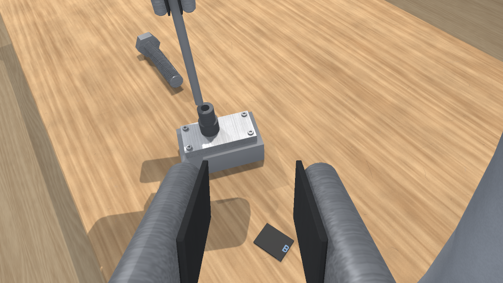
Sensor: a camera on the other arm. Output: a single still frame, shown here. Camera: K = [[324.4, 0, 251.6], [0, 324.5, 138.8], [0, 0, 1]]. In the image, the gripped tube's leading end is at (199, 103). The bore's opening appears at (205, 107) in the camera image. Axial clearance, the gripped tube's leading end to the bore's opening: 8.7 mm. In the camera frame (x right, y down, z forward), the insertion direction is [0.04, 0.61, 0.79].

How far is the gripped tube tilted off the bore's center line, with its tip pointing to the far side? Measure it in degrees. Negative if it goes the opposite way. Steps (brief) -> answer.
If it were straight, the gripped tube would be seen about 45° from end-on
It's seen about 55° from end-on
Its top leans 55 - 45 = 10° to the far side, so its tip points to the near side
Answer: -10
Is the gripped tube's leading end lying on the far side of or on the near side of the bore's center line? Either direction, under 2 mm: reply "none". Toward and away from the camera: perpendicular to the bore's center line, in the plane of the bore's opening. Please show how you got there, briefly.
Tip at (199, 103), bore at (205, 107)
Gap along the axis ≈ 8.7 mm
Pushed straight in, it lands at (200, 109)
Its miss has a component of 0.4 px to the near side
Scale that way ≈ 0.71 px/mm
Offset = 0.4 / 0.71 = 0.6 mm
Answer: none
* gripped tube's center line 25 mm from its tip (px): (193, 81)
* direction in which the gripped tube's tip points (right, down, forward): [0.09, 0.73, 0.68]
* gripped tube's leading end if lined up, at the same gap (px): (203, 101)
